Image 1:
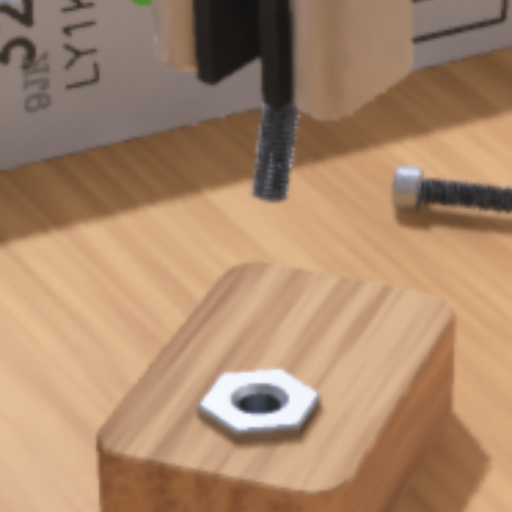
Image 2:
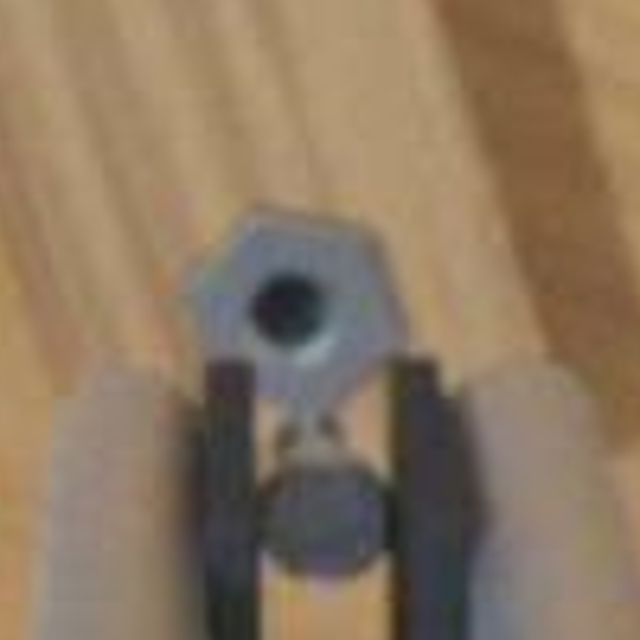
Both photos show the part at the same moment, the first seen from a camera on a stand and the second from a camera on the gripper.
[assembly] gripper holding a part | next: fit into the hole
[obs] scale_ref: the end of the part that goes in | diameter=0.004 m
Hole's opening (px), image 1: [259, 398]
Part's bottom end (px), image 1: [269, 196]
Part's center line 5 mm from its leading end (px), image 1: [274, 153]
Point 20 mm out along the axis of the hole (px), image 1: [257, 245]
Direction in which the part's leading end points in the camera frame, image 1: [-0.19, 0.91, 0.38]
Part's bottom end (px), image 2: [308, 445]
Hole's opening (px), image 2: [290, 316]
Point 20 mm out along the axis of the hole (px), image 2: [301, 440]
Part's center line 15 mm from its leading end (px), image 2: [321, 501]
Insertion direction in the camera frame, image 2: [-0.01, -0.17, 0.98]
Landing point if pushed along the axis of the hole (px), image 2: [292, 287]
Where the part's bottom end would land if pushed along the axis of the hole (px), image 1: [270, 391]
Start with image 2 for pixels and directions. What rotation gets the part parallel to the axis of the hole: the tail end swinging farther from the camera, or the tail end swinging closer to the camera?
Farther
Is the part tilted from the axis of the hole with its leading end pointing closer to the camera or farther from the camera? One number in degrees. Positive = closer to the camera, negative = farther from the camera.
-12
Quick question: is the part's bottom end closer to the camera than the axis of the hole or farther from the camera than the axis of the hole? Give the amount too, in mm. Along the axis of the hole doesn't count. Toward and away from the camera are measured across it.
Closer, 1.9 mm
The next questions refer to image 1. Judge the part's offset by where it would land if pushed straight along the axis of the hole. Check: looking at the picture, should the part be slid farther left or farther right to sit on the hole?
Farther left
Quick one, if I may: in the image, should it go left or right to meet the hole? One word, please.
left
